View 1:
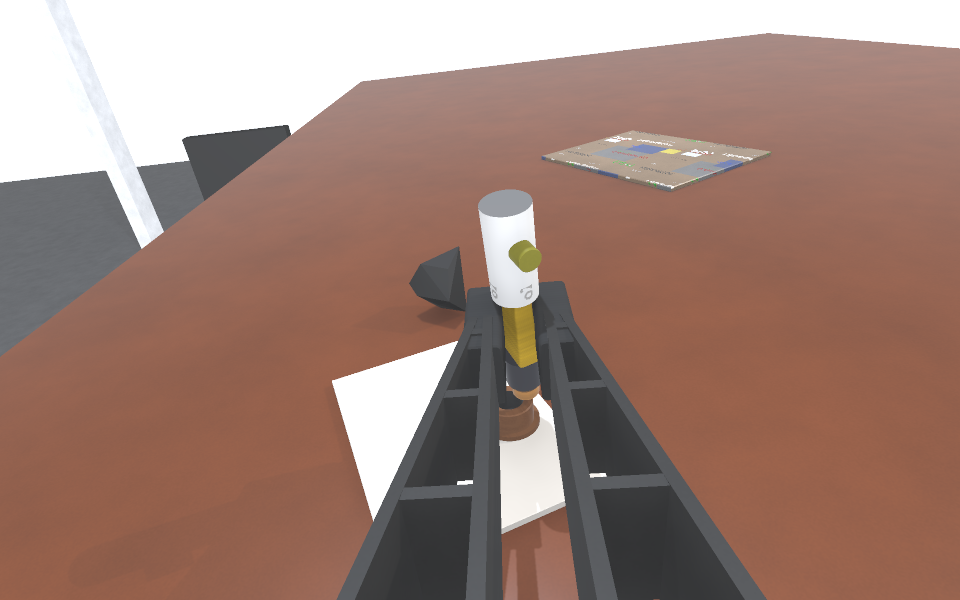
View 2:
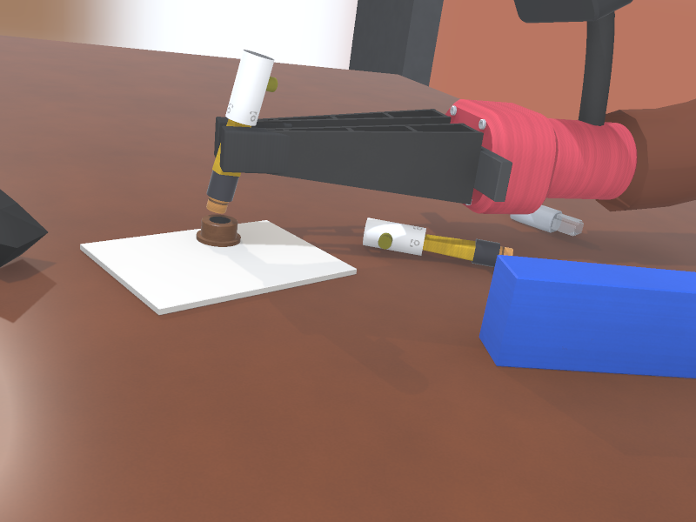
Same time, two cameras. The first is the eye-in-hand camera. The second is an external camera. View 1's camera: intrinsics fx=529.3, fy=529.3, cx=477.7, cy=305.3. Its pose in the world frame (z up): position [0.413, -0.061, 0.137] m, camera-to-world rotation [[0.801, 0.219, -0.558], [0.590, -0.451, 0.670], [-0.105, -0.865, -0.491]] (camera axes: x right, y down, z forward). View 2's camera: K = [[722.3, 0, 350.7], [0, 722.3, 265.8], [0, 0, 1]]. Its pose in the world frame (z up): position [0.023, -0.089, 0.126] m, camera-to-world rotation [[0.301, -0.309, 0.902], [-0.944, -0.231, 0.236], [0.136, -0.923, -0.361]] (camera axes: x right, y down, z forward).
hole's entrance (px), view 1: (509, 400)
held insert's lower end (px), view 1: (526, 390)
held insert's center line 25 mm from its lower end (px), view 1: (520, 340)
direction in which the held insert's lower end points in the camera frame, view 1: [0.13, 0.76, 0.64]
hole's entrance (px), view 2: (219, 219)
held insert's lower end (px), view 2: (215, 209)
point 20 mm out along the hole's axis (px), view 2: (222, 179)
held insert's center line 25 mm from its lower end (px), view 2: (229, 161)
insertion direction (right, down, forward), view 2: [-0.14, 0.92, 0.36]
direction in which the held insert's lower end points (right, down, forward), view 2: [-0.31, 0.90, 0.32]
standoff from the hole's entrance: 3 mm
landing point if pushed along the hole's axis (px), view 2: (215, 215)
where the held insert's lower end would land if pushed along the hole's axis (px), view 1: (526, 396)
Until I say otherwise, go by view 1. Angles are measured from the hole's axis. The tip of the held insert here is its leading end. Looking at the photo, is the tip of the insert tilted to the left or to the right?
To the right.
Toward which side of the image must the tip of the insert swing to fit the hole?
Left
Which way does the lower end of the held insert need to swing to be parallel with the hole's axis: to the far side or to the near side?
near side
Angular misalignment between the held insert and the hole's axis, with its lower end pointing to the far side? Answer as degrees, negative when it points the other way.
10.6
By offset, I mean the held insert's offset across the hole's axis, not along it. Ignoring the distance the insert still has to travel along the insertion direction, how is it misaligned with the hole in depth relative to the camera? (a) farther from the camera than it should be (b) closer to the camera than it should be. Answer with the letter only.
a
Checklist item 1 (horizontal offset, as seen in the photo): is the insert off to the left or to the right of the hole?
Right
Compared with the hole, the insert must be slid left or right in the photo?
Left
